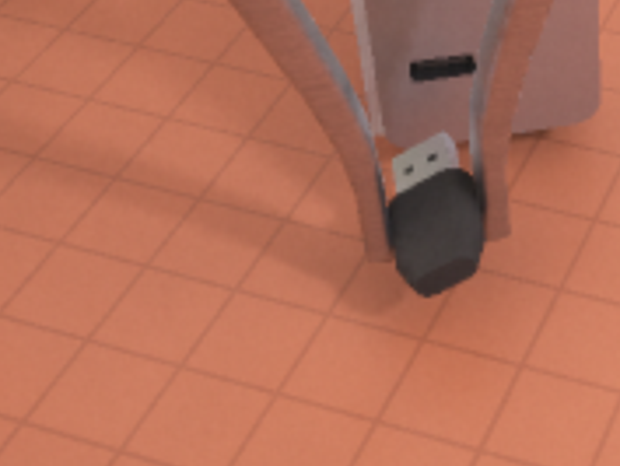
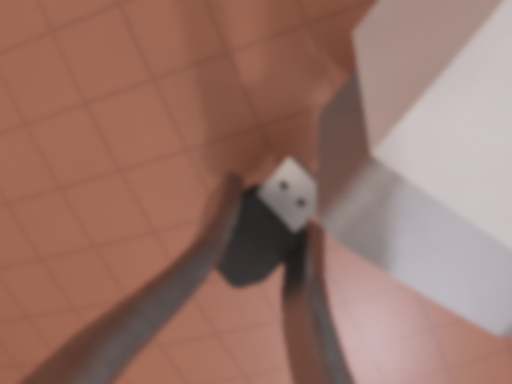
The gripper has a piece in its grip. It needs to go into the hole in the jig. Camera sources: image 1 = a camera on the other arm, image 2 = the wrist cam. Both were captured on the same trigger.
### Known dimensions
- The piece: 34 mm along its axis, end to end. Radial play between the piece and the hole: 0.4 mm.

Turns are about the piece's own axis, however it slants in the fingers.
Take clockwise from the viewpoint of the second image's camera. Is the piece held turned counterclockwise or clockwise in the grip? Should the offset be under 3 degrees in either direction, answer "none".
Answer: Clockwise
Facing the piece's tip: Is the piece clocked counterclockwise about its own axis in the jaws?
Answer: No
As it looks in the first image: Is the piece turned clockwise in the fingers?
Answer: No
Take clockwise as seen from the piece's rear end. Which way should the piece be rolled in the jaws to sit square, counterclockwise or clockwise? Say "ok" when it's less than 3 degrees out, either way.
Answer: Clockwise
